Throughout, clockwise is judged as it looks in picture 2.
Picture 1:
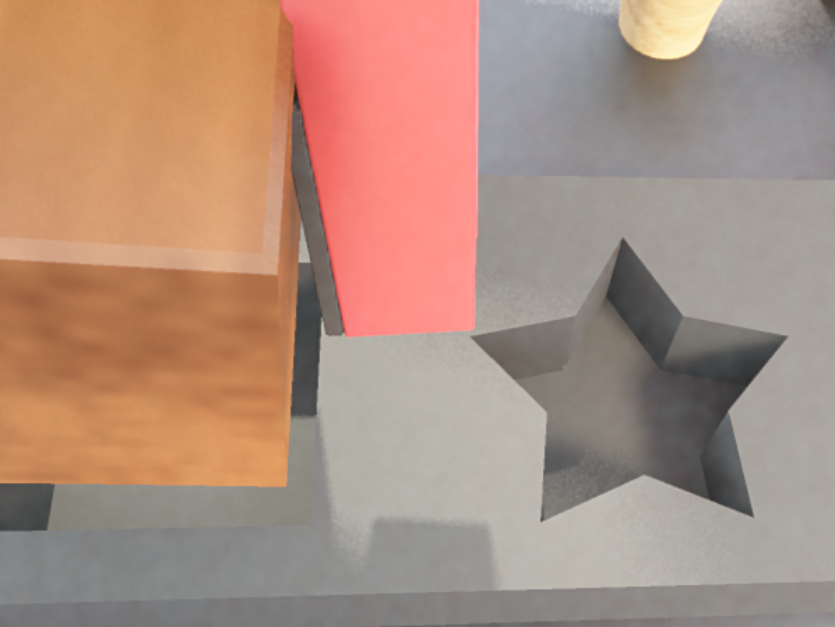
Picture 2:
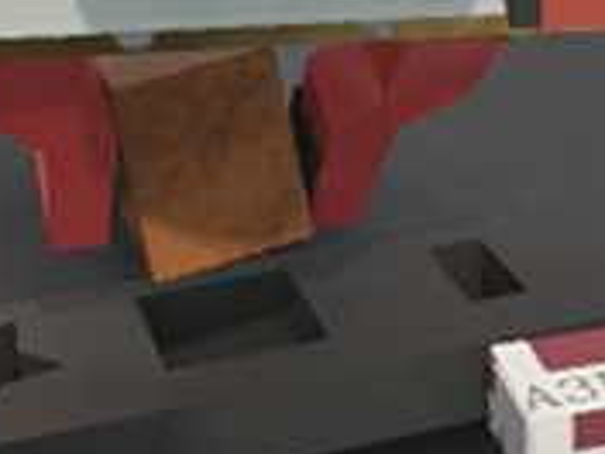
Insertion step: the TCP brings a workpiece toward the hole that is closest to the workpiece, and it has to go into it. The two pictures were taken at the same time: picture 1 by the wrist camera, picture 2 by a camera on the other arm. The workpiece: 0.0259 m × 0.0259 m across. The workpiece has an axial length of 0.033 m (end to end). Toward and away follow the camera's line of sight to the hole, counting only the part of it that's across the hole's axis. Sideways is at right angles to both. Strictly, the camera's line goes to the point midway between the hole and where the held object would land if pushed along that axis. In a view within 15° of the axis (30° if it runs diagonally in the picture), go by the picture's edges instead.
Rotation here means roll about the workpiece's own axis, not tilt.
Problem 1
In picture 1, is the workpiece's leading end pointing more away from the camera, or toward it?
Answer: away

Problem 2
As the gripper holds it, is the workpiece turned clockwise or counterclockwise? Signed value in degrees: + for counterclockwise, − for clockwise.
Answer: 0
